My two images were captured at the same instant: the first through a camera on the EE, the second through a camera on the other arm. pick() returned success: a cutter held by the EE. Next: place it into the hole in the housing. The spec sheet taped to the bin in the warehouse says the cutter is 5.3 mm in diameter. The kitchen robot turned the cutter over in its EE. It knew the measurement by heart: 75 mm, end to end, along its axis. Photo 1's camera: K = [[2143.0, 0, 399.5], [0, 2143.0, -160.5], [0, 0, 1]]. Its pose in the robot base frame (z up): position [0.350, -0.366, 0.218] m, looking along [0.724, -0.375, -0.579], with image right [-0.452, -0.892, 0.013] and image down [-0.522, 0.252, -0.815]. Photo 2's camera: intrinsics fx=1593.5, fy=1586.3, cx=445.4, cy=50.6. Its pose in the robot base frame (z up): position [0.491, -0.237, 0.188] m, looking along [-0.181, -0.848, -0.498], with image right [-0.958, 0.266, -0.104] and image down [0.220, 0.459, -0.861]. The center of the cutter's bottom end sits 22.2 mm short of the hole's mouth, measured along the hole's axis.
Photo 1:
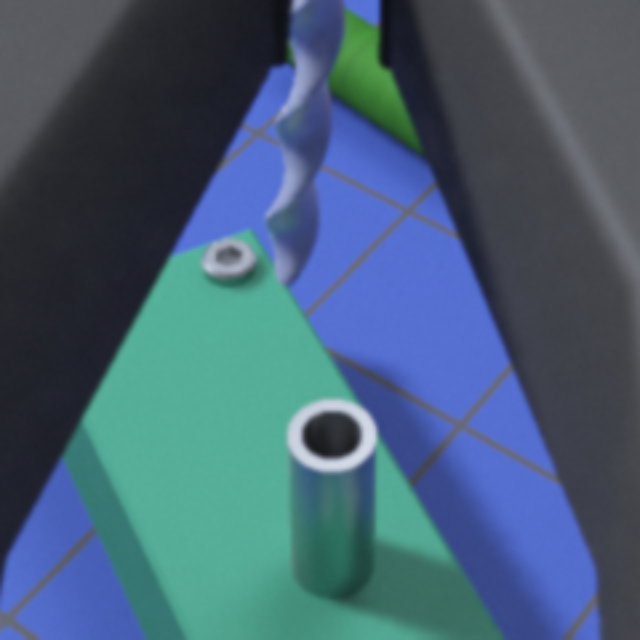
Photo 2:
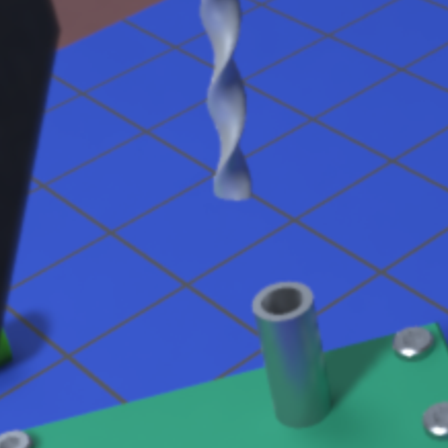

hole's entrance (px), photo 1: [332, 434]
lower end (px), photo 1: [287, 265]
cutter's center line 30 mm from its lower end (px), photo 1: [312, 50]
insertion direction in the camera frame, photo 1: [-0.01, 0.82, 0.58]
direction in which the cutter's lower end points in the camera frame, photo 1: [-0.11, 0.76, 0.64]
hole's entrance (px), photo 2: [282, 301]
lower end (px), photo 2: [233, 195]
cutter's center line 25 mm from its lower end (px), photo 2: [222, 33]
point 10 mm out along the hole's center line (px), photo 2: [271, 247]
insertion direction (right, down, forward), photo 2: [0.10, 0.86, 0.50]
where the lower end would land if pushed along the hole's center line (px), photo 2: [259, 319]
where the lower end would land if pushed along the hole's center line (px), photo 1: [290, 416]

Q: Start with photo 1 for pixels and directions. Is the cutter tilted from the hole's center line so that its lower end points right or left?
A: left

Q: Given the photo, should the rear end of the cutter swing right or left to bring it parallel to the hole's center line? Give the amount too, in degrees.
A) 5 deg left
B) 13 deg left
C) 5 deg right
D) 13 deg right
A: A

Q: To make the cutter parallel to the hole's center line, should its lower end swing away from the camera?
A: no

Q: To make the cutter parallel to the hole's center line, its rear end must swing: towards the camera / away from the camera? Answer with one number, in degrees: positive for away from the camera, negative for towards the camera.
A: 5

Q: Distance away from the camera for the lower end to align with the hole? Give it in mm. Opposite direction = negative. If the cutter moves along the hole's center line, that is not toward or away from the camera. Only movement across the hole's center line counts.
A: -2.5

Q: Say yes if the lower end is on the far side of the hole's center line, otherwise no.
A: yes

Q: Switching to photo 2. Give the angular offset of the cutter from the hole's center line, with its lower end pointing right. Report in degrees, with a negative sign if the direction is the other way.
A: -7

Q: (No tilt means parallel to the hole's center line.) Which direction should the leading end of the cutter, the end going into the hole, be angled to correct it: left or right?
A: right
